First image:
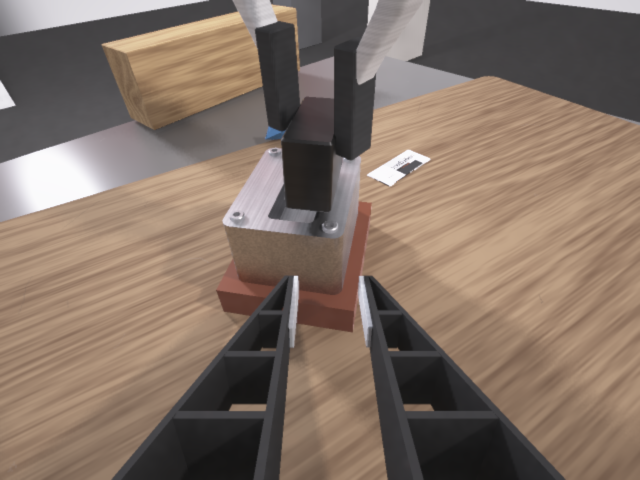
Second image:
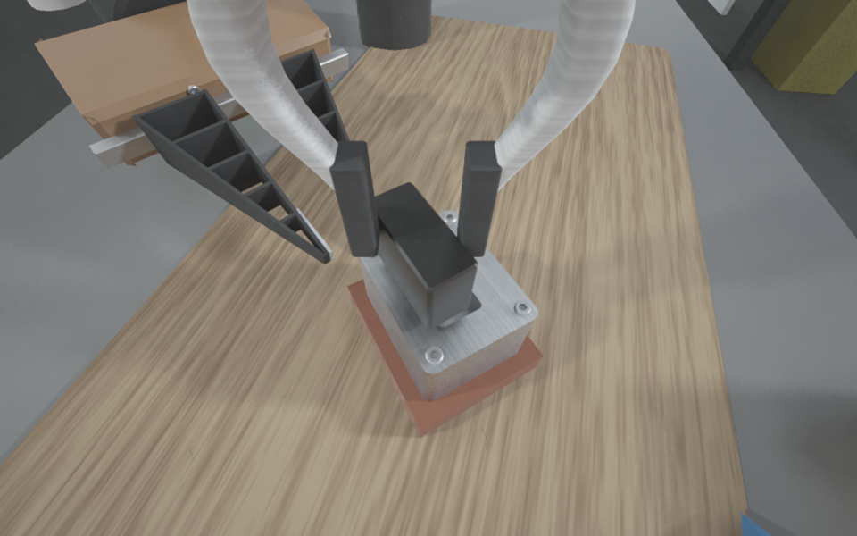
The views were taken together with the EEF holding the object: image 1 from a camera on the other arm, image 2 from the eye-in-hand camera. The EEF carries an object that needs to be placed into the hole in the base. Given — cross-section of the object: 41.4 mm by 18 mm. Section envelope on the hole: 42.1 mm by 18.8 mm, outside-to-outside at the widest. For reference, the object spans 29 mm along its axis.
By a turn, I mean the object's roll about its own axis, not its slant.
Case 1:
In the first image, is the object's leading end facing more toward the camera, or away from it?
Away
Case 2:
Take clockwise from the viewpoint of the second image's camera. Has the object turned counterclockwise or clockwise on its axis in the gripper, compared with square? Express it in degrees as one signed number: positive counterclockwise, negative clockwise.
32
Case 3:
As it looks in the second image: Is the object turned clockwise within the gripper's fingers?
No
